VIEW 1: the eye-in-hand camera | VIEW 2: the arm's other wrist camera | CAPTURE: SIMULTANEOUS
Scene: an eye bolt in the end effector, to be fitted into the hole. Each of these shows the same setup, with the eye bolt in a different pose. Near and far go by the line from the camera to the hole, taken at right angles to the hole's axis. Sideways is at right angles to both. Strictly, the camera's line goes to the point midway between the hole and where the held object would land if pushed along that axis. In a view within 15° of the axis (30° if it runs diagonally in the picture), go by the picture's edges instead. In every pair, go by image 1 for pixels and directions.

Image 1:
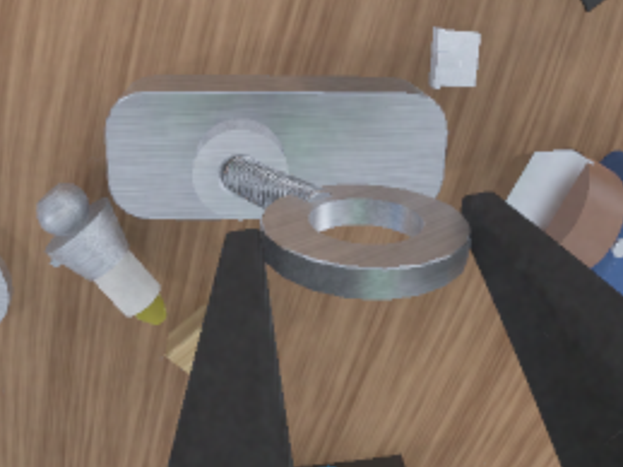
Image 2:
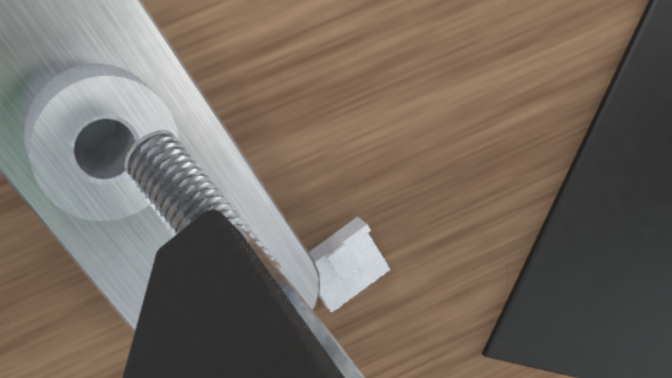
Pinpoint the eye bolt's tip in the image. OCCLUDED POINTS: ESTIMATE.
[239, 174]

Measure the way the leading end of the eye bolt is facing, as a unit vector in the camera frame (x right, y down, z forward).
[-0.63, -0.23, 0.74]

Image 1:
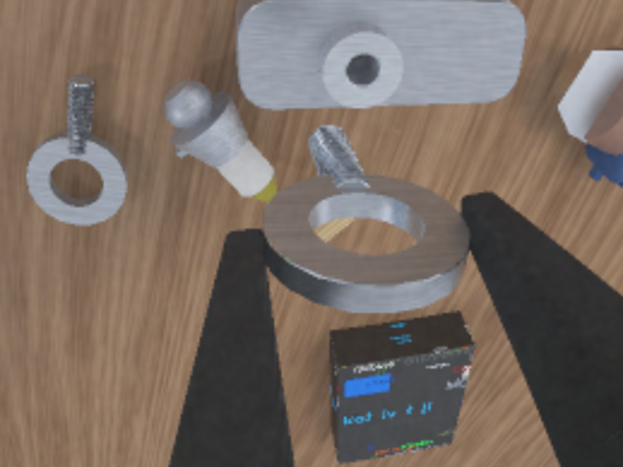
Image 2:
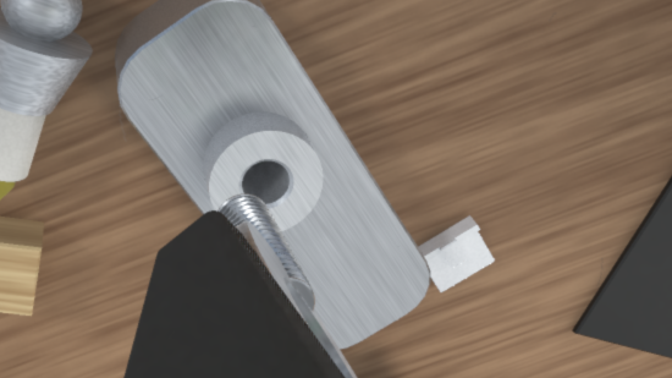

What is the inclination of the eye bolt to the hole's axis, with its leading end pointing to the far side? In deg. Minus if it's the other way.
4

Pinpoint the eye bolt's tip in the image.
[327, 141]

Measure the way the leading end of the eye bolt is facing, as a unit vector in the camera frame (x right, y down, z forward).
[-0.13, -0.42, 0.90]
